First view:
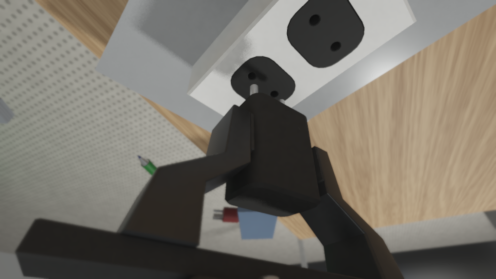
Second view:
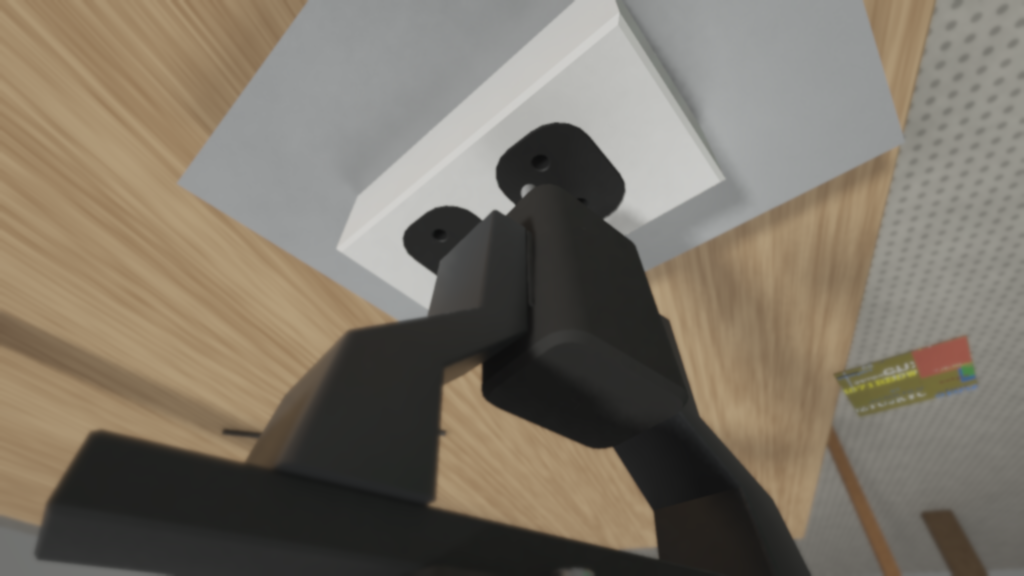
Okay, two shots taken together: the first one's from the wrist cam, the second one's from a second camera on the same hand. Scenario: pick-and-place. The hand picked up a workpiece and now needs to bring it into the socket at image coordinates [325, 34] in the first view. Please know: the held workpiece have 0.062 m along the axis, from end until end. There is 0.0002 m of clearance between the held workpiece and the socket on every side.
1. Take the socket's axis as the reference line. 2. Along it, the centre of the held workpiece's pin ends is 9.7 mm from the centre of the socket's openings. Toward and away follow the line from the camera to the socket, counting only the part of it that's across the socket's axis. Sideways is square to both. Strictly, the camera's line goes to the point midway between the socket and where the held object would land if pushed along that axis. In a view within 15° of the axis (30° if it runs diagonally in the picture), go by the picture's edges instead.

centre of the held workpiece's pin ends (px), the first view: (268, 94)
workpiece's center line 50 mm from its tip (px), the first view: (271, 176)
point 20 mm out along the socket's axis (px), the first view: (336, 56)
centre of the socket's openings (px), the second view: (460, 252)
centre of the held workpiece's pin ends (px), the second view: (555, 209)
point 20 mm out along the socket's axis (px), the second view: (454, 296)
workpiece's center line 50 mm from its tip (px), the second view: (578, 349)
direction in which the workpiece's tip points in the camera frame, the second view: [-0.02, -0.69, 0.73]
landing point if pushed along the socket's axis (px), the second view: (554, 188)
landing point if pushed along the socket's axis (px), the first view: (266, 83)
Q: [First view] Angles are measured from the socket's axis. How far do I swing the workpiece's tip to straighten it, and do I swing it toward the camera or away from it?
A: 3°, away from the camera
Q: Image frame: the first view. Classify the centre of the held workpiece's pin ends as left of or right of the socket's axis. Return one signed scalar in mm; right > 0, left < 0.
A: -35.6
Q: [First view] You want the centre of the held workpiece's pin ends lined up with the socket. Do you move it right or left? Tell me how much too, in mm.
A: right, 35.6 mm
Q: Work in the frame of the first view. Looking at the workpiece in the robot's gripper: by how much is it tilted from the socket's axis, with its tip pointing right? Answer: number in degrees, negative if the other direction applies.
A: 4
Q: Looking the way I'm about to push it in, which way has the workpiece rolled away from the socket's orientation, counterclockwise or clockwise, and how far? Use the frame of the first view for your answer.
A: Counterclockwise, 9°.
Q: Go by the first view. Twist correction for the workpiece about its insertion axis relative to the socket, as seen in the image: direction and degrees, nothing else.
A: clockwise 9°
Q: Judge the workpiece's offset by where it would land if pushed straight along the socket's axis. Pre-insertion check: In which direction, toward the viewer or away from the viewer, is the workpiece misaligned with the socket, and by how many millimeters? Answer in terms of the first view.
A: Away from the viewer, 16.5 mm
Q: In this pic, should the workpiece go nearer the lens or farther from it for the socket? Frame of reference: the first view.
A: Nearer
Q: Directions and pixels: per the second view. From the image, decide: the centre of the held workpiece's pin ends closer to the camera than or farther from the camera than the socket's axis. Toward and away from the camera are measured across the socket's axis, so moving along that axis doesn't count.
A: closer
